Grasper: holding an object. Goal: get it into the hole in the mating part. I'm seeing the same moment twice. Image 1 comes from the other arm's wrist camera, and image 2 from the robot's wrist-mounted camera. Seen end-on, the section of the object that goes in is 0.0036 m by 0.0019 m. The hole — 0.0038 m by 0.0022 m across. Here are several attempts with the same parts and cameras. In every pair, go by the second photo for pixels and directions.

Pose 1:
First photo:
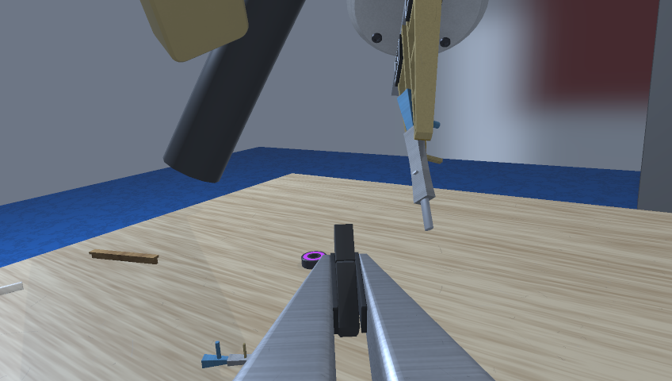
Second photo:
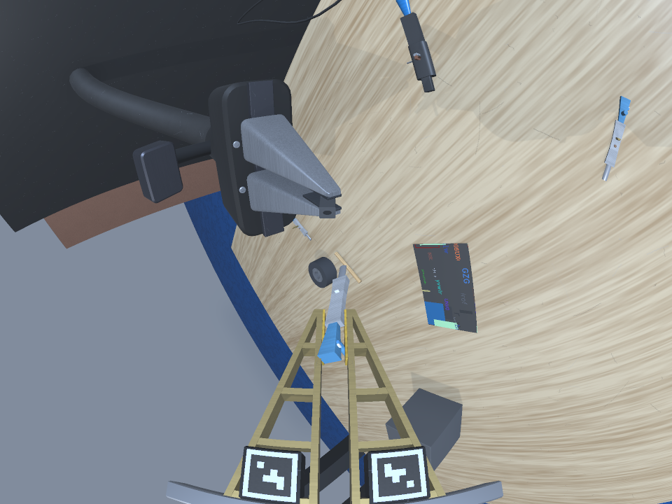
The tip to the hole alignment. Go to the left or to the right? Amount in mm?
left, 7.1 mm

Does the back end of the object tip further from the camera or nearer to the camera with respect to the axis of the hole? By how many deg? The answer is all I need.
nearer, 1°

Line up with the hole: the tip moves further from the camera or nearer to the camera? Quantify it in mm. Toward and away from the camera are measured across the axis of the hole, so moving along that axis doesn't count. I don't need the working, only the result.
nearer, 27.6 mm
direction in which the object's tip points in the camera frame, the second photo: [0.11, -0.54, 0.84]
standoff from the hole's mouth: 2.9 mm

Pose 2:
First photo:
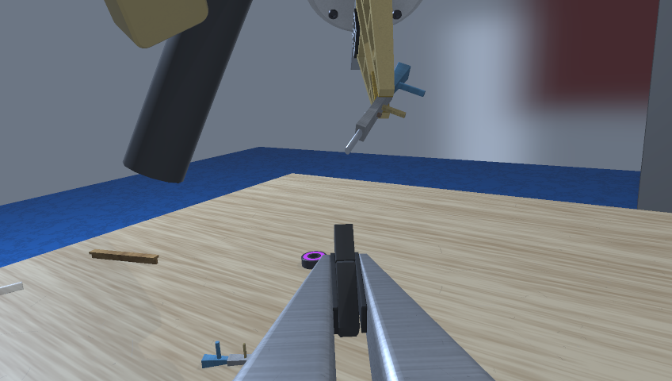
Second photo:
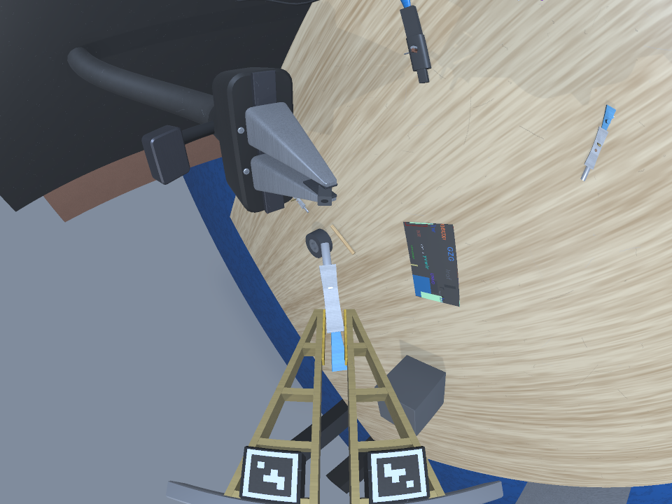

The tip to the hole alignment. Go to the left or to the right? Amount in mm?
left, 1.0 mm

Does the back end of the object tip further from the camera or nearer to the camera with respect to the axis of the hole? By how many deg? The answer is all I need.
further, 29°

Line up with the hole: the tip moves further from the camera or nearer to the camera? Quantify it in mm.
nearer, 2.8 mm
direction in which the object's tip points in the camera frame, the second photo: [-0.12, -0.93, 0.34]
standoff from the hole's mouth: 30.0 mm

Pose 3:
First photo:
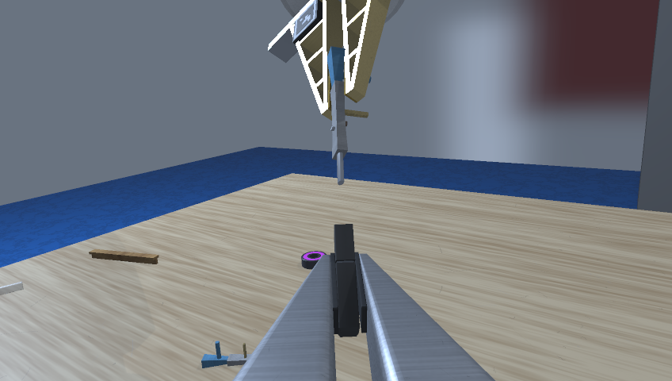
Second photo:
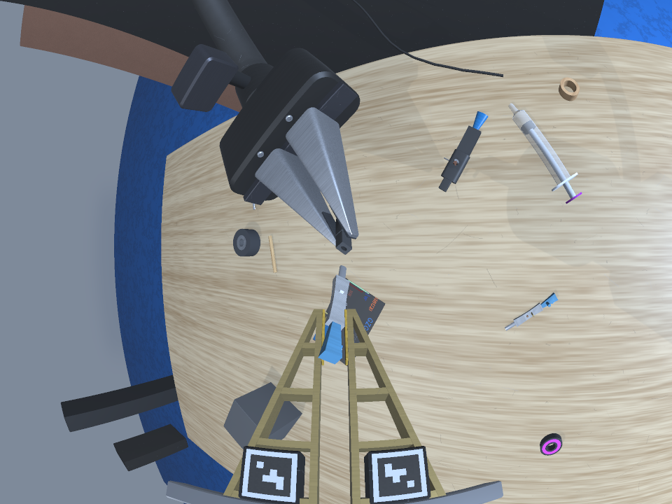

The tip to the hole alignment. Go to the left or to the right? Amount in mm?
right, 0.7 mm

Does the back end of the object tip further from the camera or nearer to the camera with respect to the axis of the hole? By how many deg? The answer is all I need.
nearer, 5°

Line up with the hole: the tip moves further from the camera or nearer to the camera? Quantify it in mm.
further, 0.7 mm

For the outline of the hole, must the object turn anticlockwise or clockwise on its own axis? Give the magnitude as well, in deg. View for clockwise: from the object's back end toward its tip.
clockwise, 14°
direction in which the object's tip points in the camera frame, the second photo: [0.11, -0.53, 0.84]
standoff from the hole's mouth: 16.0 mm

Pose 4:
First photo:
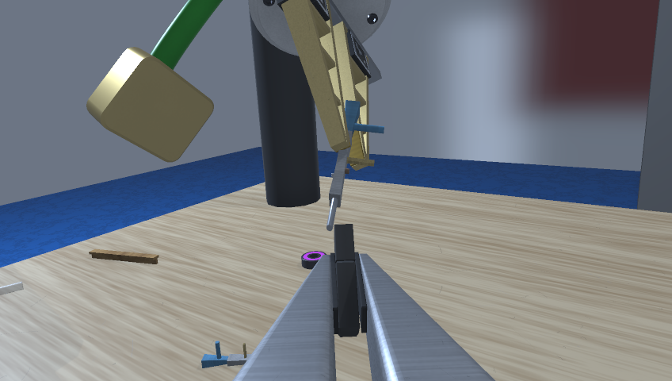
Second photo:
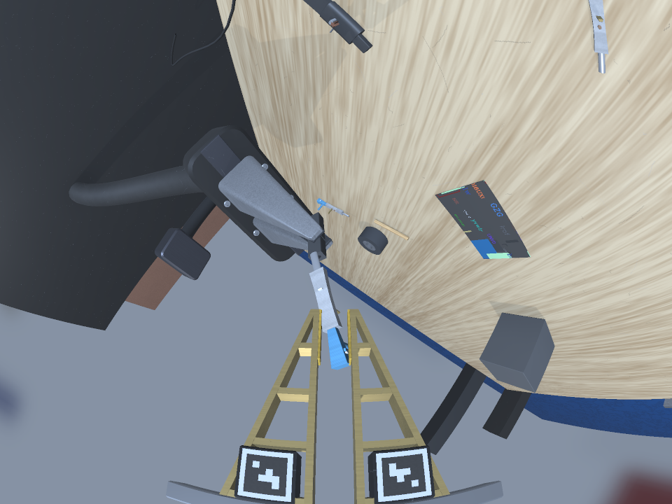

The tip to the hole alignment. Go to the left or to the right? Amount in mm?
right, 1.7 mm

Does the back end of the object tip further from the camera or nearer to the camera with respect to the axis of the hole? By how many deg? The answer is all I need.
further, 8°

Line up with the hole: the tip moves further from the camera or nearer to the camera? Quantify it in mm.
further, 3.7 mm
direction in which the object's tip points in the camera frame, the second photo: [-0.24, -0.77, 0.59]
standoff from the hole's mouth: 0.9 mm

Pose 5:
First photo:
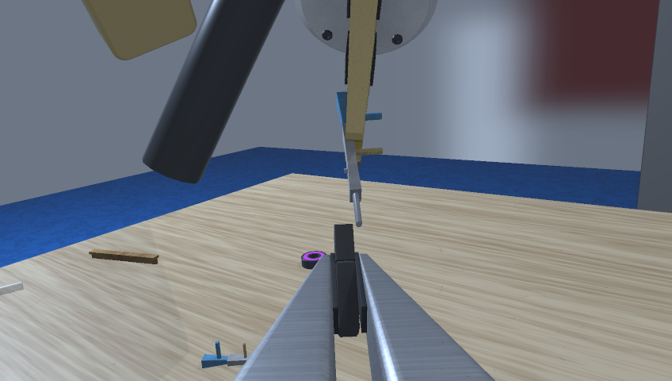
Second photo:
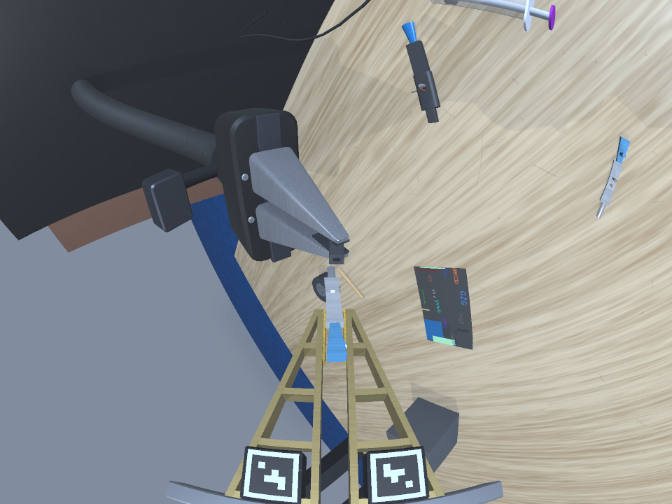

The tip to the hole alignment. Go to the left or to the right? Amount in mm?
right, 2.7 mm

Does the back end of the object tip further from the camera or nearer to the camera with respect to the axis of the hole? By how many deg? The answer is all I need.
nearer, 2°

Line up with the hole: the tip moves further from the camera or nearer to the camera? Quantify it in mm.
nearer, 4.6 mm
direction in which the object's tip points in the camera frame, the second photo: [-0.05, -0.52, 0.85]
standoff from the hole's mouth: 0.2 mm

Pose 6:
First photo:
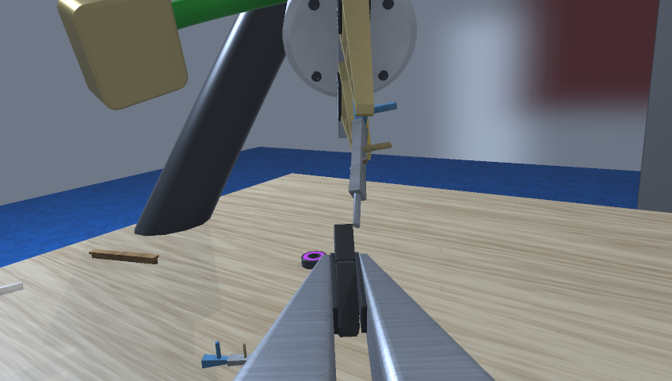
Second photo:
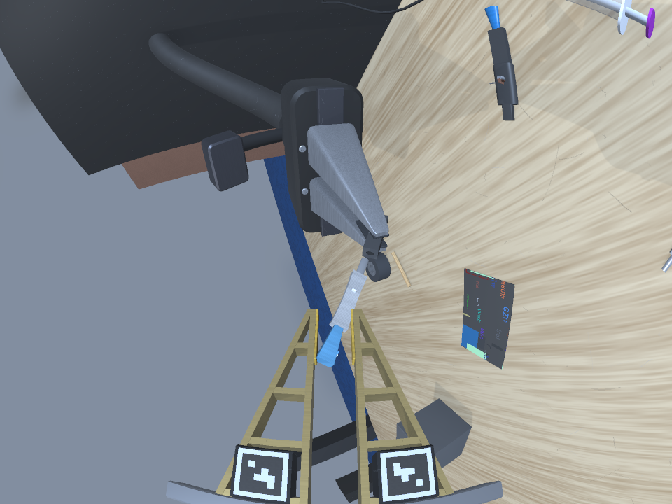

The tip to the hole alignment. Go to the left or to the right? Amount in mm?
right, 1.2 mm

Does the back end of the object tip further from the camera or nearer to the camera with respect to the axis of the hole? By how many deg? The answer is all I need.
further, 6°

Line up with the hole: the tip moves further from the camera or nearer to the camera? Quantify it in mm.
nearer, 4.1 mm
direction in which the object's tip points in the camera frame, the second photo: [0.34, -0.68, 0.65]
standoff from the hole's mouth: 0.2 mm
